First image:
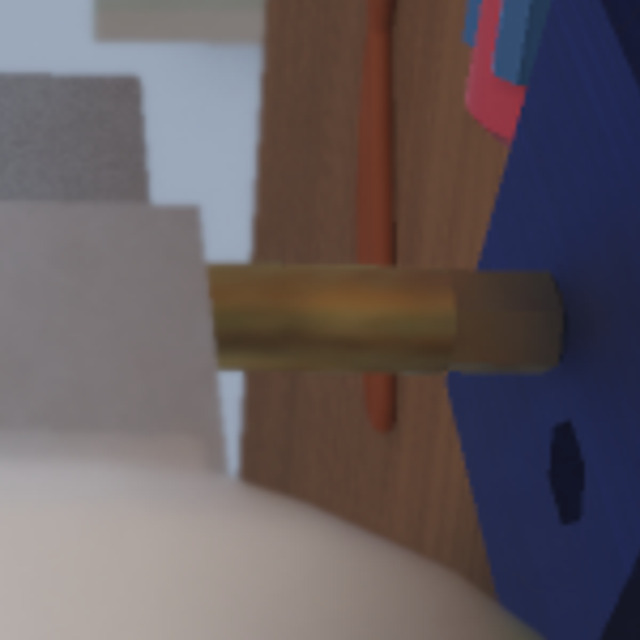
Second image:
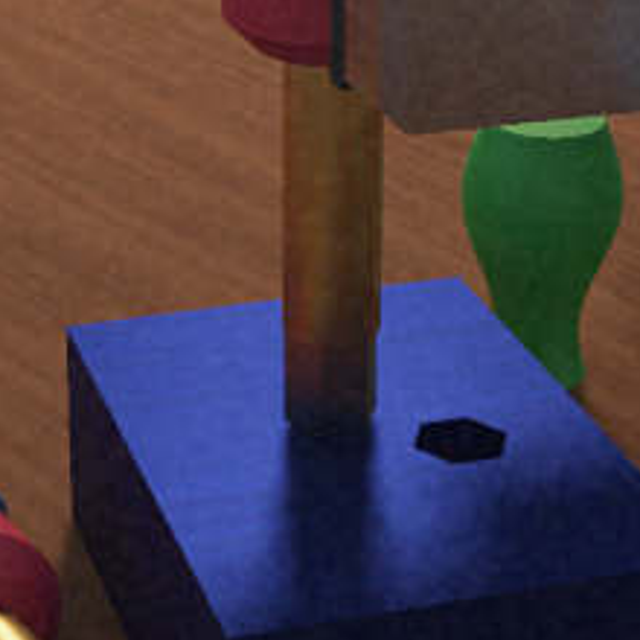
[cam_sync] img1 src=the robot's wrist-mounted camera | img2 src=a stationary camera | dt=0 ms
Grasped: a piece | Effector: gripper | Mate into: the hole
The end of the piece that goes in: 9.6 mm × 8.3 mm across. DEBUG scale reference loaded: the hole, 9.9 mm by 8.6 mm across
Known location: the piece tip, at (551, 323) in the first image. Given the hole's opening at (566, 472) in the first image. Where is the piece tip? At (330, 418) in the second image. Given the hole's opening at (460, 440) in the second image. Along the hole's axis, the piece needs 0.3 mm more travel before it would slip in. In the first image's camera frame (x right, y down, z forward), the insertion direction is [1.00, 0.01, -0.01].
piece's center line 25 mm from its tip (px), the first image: (272, 317)
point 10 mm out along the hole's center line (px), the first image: (451, 471)
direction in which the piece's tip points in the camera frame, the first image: [1.00, 0.02, 0.01]
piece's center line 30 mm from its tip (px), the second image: (333, 131)
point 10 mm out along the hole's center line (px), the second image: (463, 347)
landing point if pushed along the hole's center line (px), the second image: (330, 421)
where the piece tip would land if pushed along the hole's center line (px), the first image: (554, 323)
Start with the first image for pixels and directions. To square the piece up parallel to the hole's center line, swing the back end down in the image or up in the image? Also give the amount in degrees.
down, 1°
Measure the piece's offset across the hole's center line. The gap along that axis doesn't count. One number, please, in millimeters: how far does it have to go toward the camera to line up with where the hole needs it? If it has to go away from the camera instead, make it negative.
+1.1 mm
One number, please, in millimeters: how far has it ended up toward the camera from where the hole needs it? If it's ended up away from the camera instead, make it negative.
-1.1 mm
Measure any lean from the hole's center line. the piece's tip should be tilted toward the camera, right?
yes
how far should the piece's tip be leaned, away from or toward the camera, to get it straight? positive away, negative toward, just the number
-2°
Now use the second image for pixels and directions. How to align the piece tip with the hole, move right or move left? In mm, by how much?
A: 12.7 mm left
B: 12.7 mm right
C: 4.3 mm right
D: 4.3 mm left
B
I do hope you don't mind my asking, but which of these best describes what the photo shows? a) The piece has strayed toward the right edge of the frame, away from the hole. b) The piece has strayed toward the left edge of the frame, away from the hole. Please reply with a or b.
b
